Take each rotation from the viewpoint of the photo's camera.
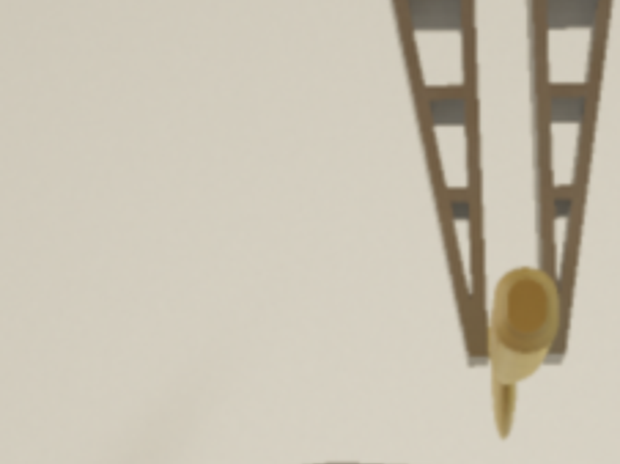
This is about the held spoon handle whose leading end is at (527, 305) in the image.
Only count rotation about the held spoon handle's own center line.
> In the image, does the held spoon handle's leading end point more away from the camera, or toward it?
Toward
